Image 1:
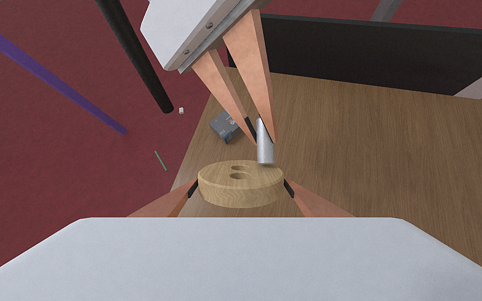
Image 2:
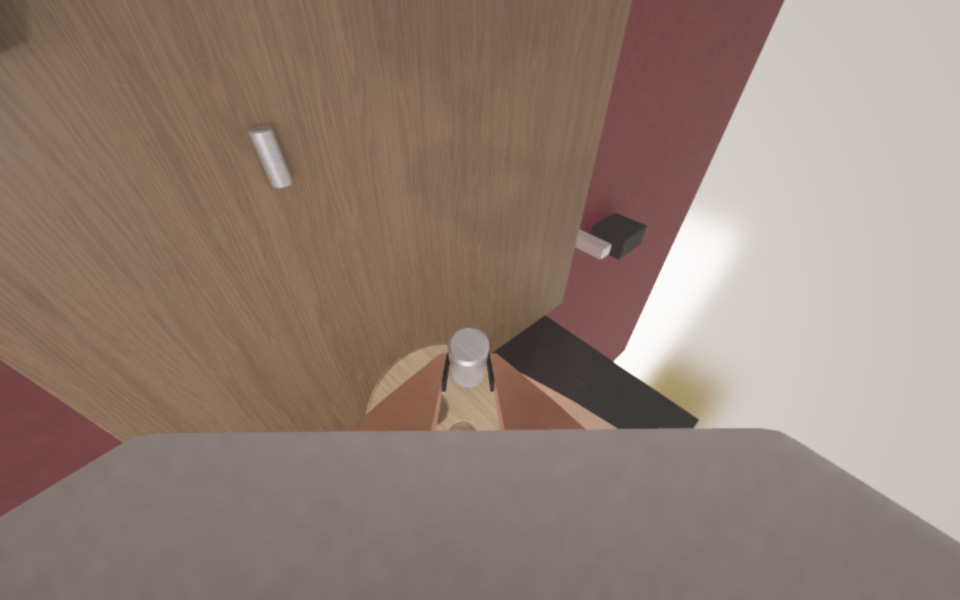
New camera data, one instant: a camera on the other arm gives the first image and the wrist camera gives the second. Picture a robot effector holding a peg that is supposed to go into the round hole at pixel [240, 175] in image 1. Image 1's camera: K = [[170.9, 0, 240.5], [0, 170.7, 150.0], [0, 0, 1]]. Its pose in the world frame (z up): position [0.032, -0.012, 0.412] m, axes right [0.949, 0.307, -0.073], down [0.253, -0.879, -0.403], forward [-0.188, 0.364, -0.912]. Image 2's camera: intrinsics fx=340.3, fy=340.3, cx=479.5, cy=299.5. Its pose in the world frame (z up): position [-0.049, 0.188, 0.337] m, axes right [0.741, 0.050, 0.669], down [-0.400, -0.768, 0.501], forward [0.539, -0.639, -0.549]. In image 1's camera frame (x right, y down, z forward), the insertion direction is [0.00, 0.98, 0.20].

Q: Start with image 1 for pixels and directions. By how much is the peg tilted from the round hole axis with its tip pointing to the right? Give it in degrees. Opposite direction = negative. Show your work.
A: Tip at x=266, y=164
30 mm back along its center line: x=265, y=134
If it were straight, that would be at x=267, y=133
The difference has a component of 1.3 px to the left
At about 1.05 px/mm, that's 1.3 / 1.05 = 1.2 mm
Its back end leans asin(1.2 / 30) = 2° that way, so its tip points to the right
So: +2

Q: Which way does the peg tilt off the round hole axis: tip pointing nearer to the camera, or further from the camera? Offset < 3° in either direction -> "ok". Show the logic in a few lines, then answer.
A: If it were straight, the peg would be seen about 74° from end-on
It's seen about 91° from end-on
Its back end leans 91 - 74 = 17° further from the camera, so its tip points nearer to the camera
So: Nearer

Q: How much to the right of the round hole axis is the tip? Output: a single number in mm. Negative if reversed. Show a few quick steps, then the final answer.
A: Tip at x=266, y=164, round hole at x=240, y=175
Gap along the axis ≈ 3.1 mm
Pushed straight in, it lands at x=265, y=167
Its miss has a component of 25.6 px to the right
Scale that way ≈ 1.1 px/mm
Offset = 25.6 / 1.1 = 23.3 mm
So: +23.3

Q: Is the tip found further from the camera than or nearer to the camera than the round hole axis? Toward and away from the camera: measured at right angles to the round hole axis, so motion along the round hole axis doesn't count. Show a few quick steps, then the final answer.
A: Image 1: tip at x=266, y=164, round hole at x=240, y=175
Image 2: tip at x=468, y=371, round hole at x=463, y=439
Let g be the gap along the axis, d the offset away from image 1's camera, and s the offset to the right in image 1
s ≈ 23.3 mm
In image 1 it looks 10.3 mm out along the axis: 0.94 g + 0.34 d - 0.03 s = 10.3
In image 2 it looks -15.3 mm out along the axis: 0.26 g - 0.93 d + 0.26 s = -15.3
Solving: g = 3.1 mm, d = 23.8 mm
So: Further

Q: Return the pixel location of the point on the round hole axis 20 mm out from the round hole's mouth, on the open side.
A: x=240, y=152

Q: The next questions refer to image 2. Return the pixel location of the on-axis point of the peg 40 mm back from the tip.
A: x=468, y=348

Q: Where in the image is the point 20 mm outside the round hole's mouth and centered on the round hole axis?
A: x=472, y=445

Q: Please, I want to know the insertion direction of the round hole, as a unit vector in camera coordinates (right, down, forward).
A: [-0.27, 0.23, 0.93]

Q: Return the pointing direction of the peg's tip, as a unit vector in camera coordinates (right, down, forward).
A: [-0.03, 0.43, 0.90]

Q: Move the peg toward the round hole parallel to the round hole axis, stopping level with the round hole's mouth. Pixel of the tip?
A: x=466, y=372
